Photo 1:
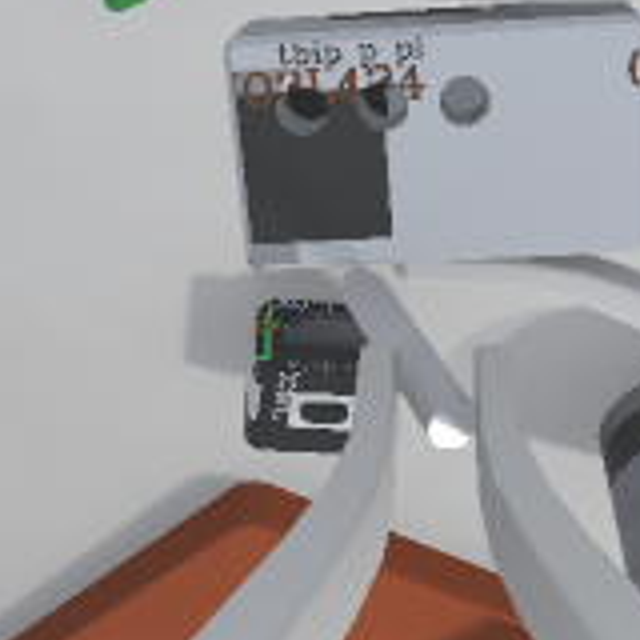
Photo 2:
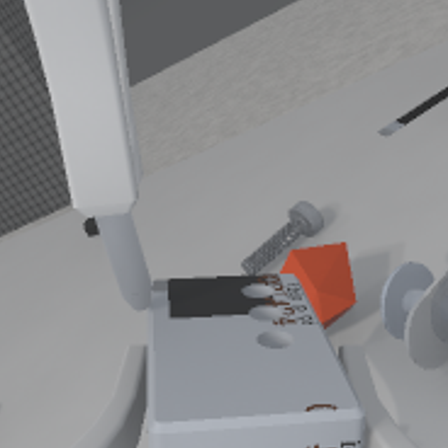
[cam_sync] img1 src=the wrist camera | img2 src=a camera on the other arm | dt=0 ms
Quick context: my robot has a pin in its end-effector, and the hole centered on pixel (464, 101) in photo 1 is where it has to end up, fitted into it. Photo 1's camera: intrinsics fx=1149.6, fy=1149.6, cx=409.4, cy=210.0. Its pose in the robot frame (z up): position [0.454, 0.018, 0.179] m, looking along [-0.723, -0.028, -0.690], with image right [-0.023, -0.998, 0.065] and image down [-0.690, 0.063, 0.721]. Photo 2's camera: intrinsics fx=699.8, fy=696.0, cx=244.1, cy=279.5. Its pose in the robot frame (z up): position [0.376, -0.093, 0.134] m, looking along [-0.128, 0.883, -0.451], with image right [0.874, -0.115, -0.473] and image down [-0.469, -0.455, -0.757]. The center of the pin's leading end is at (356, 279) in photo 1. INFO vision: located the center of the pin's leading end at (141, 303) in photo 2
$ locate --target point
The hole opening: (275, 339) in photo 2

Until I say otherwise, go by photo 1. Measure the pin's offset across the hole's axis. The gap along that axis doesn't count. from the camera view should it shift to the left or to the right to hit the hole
to the right
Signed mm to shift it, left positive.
-11.6 mm
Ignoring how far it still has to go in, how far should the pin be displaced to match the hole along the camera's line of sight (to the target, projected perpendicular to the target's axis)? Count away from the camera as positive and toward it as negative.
-24.4 mm
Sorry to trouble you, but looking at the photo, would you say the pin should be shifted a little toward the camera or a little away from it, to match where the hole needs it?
toward
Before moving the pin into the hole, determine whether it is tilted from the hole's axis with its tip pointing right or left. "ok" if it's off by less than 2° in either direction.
left
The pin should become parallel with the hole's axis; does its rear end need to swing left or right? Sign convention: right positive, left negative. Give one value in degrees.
-22
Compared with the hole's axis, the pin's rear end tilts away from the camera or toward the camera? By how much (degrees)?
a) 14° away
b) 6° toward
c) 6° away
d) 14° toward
c
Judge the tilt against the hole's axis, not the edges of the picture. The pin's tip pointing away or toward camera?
toward
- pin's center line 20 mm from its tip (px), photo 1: (410, 359)
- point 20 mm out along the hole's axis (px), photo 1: (468, 140)
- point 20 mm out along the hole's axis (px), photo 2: (277, 226)
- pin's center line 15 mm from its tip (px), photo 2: (122, 243)
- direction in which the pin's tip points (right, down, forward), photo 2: [0.11, 0.70, 0.71]
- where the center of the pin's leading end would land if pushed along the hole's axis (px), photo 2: (141, 308)
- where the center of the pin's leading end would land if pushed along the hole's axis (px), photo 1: (357, 276)
